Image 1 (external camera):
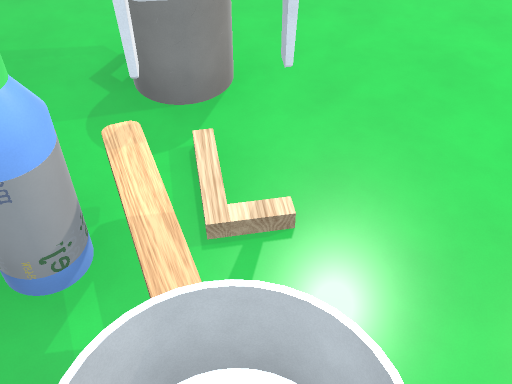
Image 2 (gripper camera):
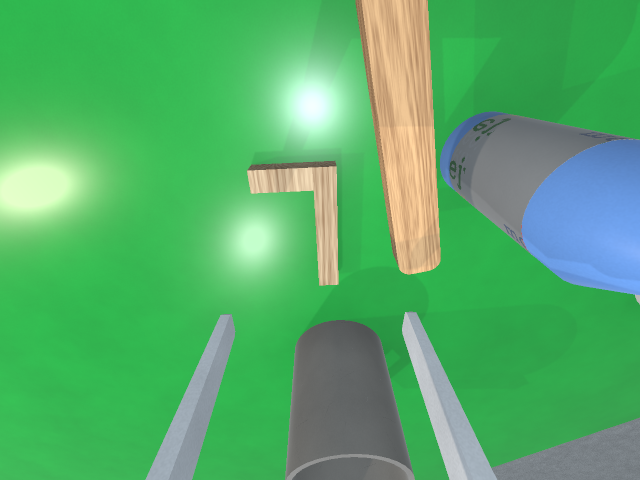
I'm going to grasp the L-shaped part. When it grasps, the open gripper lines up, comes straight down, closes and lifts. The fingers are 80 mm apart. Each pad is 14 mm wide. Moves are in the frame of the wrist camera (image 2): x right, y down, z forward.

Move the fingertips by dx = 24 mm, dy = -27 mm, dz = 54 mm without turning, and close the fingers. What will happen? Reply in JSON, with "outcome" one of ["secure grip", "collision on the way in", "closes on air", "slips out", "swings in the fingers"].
{"outcome": "closes on air"}

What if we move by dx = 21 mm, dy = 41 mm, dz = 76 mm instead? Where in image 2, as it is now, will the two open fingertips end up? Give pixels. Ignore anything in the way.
(292, 349) and (401, 347)

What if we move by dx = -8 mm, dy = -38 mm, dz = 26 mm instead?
(233, 240) and (376, 239)

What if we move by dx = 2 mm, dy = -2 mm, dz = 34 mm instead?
(254, 302) and (389, 300)

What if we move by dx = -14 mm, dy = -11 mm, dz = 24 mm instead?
(221, 291) and (366, 289)

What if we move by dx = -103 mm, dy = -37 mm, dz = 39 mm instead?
(81, 243) and (214, 241)

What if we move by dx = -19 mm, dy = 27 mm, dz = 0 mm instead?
(192, 381) and (362, 378)

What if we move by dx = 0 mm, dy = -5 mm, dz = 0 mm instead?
(233, 312) and (403, 310)
